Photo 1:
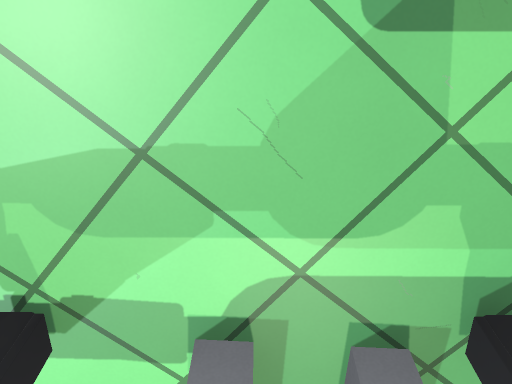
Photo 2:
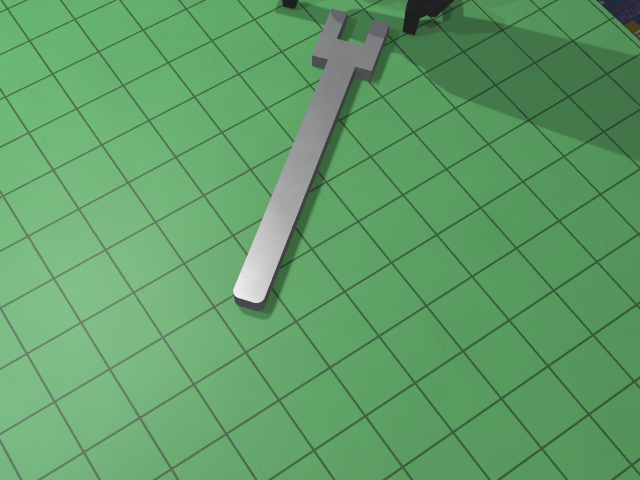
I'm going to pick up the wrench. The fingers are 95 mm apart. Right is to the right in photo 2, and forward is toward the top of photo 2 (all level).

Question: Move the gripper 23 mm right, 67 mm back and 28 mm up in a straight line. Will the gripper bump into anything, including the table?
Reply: No.
